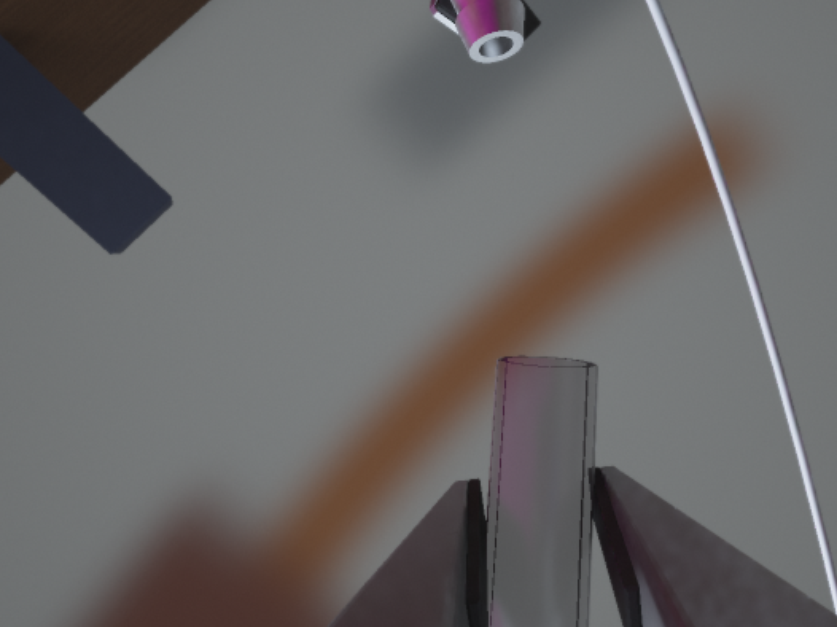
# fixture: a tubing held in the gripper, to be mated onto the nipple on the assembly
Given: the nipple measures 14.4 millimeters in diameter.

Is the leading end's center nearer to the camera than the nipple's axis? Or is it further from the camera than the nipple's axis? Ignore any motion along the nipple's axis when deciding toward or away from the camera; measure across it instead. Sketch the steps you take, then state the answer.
Leading end at (546, 362), nipple at (496, 47)
Gap along the axis ≈ 64.4 mm
Pushed straight on, it lands at (476, 44)
Its miss has a component of 7.7 px nearer to the camera
Scale that way ≈ 2.63 px/mm
Offset = 7.7 / 2.63 = 2.9 mm
=> Nearer
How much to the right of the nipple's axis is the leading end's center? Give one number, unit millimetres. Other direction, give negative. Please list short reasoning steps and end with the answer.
Leading end at (546, 362), nipple at (496, 47)
Gap along the axis ≈ 64.4 mm
Pushed straight on, it lands at (476, 44)
Its miss has a component of 18.9 px to the left
Scale that way ≈ 5.05 px/mm
Offset = 18.9 / 5.05 = 3.7 mm
=> -3.7
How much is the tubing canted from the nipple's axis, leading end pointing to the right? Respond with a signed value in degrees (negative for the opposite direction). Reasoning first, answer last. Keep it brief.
Leading end at (546, 362)
30 mm back along its center line: (538, 535)
If it were straight, that would be at (584, 533)
The difference has a component of 45.9 px to the left
At about 5.83 px/mm, that's 45.9 / 5.83 = 7.9 mm
Its rear end leans asin(7.9 / 30) = 15° that way, so its leading end points to the right
=> 15
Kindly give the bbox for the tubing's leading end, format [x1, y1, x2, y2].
[496, 355, 598, 368]
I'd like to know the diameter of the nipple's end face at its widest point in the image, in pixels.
56 px
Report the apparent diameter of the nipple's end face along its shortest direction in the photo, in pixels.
29 px
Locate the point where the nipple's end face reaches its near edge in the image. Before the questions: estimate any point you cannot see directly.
(493, 32)
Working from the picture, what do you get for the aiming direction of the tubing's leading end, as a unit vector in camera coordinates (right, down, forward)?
[0.08, -0.98, 0.18]
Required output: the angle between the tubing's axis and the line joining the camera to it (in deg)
84°
